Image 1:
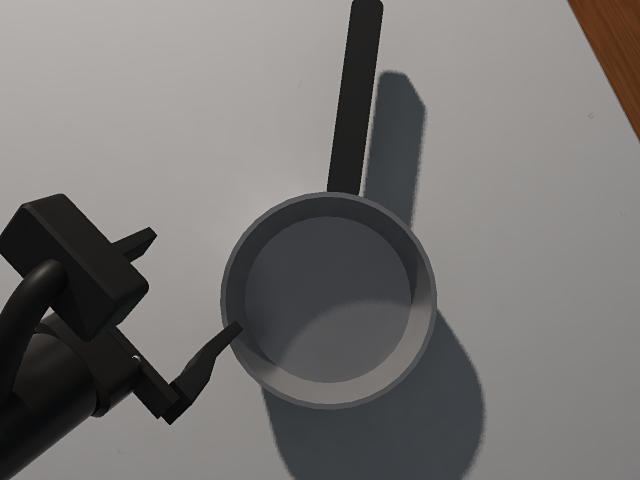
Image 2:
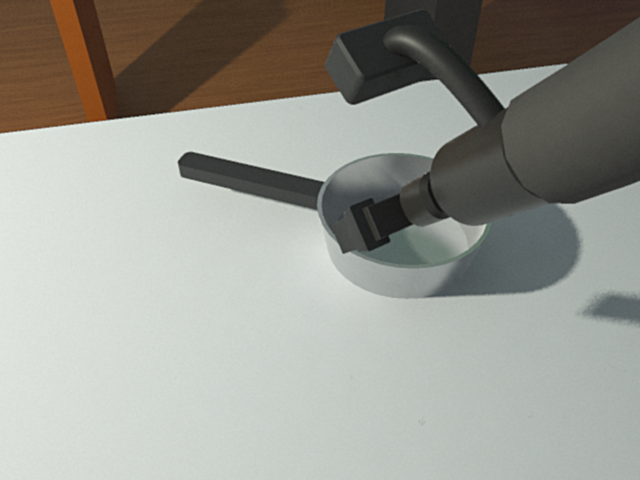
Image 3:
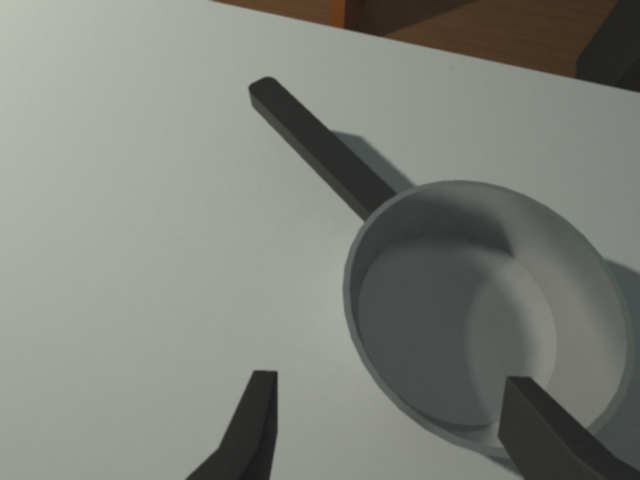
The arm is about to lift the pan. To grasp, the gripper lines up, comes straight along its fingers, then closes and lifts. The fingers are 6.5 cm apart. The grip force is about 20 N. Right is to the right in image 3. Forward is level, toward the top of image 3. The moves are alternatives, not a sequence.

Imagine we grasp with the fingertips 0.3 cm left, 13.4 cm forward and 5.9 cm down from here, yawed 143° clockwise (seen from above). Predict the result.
It swings in the fingers, since they grip too far from its center of mass.

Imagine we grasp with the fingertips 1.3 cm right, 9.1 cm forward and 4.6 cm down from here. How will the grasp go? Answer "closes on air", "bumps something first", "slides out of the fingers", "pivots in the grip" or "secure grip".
closes on air

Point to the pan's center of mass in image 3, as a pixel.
(448, 296)

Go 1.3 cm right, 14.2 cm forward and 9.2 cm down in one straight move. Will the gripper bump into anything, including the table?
Yes.

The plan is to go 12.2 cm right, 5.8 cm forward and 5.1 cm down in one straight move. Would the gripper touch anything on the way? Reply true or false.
false

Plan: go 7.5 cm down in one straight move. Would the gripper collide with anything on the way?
Yes
